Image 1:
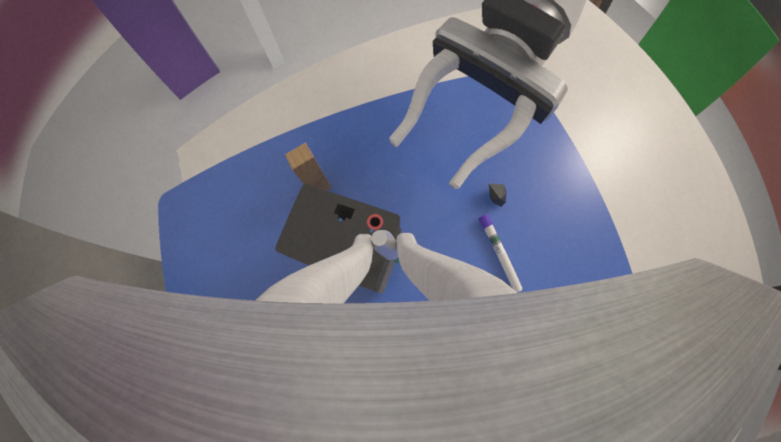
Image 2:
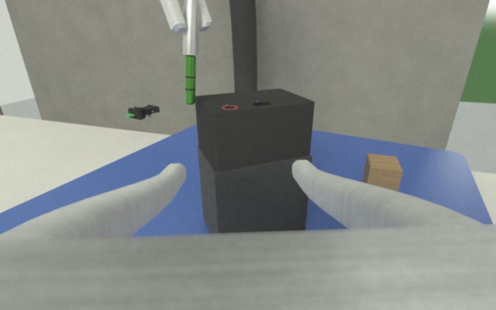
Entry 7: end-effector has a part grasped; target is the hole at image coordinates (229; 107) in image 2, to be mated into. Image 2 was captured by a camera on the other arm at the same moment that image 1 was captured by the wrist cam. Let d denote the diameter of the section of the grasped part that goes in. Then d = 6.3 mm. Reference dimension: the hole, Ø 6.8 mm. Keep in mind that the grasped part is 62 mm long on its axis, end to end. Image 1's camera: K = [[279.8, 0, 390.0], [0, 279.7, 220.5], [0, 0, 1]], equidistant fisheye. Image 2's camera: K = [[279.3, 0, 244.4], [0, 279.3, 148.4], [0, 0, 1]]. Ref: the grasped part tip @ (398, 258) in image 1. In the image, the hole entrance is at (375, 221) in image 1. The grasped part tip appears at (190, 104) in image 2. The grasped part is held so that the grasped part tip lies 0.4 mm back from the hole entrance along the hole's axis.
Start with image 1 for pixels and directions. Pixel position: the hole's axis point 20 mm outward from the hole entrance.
(372, 212)
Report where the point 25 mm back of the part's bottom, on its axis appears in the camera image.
(392, 252)
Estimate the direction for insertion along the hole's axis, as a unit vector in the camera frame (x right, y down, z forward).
[0.03, 0.26, 0.96]
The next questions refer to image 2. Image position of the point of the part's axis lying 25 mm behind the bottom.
(190, 63)
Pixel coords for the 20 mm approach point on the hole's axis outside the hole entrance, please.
(228, 74)
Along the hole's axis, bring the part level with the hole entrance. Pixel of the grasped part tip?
(190, 104)
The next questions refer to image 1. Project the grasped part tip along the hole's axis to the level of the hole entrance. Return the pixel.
(398, 258)
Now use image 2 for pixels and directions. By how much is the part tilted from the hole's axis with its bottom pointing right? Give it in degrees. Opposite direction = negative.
-5.5
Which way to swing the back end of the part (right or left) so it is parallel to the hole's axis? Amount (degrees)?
left, 5.5°
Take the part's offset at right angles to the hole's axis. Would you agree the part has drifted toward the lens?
No
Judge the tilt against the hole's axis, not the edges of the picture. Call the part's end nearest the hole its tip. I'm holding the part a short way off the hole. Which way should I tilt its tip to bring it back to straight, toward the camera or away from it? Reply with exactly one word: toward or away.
away
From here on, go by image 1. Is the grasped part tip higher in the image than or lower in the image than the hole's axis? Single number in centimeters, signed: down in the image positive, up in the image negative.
2.3
